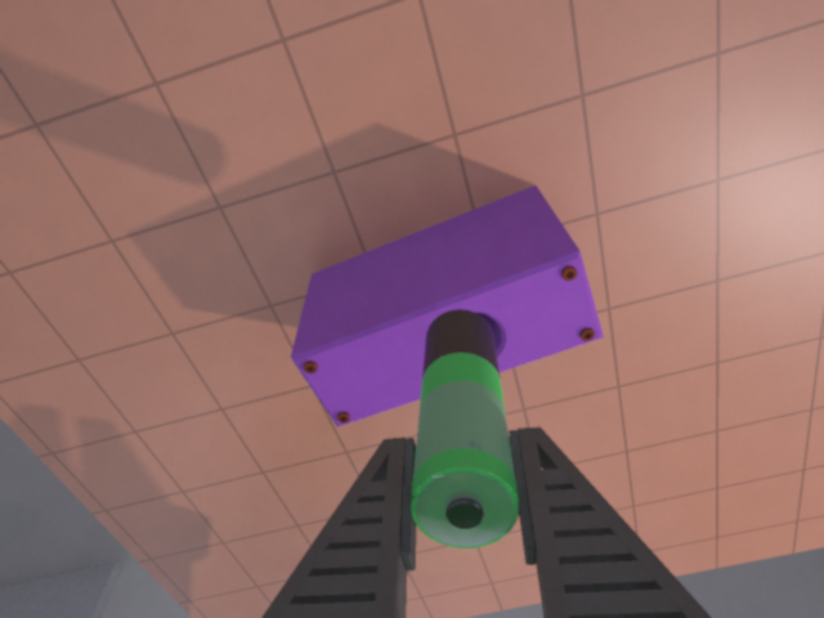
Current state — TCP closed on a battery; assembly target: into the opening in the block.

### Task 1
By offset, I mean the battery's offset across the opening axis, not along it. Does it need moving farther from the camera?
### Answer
Yes.
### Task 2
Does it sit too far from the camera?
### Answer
No.
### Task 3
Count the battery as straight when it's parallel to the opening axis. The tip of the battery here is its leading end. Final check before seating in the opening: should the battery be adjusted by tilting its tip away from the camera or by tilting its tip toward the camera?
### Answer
It should be adjusted by tilting its tip 8° toward the camera.
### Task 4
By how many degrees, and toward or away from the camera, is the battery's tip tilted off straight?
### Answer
8 degrees, away from the camera.
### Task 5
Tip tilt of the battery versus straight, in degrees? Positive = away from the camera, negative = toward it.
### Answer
+8°
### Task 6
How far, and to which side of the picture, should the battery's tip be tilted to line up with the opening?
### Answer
4° to the left
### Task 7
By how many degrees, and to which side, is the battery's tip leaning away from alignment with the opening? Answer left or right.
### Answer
4 degrees, right
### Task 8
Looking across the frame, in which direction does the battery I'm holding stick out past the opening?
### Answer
To the left.
